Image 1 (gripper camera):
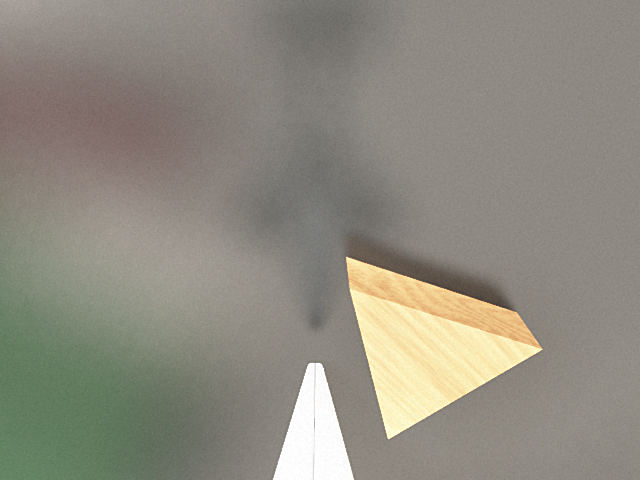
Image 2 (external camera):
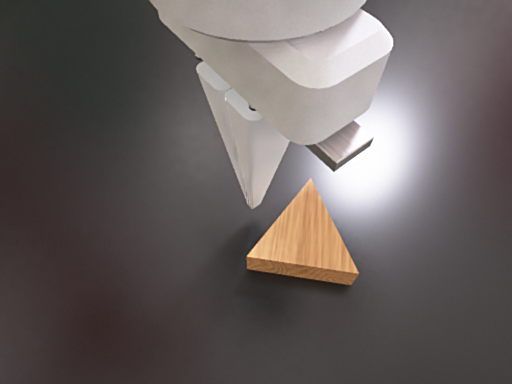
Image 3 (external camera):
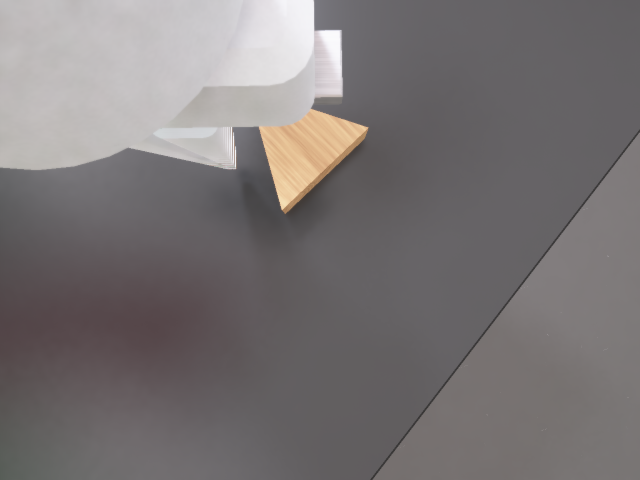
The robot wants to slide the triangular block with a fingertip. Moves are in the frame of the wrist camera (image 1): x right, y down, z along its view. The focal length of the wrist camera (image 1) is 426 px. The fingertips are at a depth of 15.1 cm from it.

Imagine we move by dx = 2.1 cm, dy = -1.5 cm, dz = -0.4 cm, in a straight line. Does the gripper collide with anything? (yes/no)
yes
